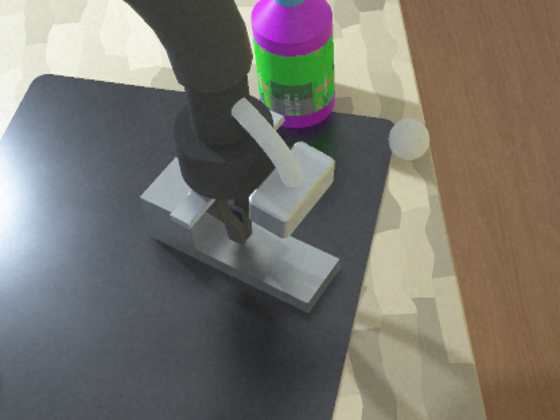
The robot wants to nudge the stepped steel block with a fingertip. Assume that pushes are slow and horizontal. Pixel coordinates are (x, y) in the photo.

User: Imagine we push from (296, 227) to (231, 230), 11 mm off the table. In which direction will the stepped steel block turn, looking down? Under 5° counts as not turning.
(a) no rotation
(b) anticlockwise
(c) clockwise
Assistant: c
